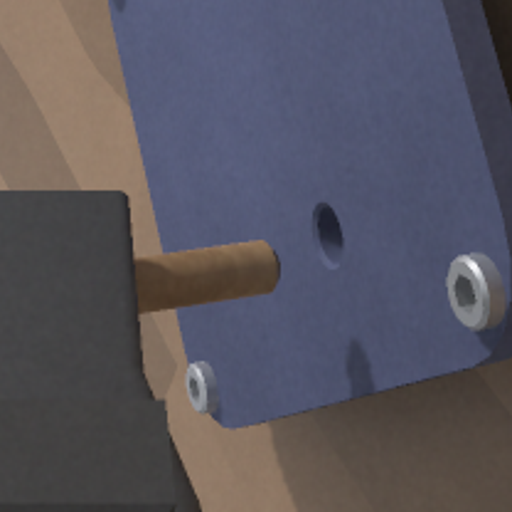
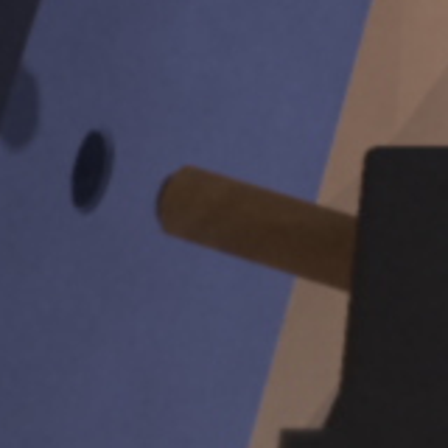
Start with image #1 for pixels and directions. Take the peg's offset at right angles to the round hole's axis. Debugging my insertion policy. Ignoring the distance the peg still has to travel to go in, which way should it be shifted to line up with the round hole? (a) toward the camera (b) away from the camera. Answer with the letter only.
b

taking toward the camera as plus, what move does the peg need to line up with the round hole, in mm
-1 mm

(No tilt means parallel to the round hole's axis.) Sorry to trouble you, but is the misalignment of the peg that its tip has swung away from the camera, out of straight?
Yes

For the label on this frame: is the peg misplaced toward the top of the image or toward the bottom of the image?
Bottom

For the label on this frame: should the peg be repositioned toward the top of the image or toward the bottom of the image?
Top

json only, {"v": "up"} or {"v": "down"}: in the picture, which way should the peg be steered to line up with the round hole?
{"v": "up"}
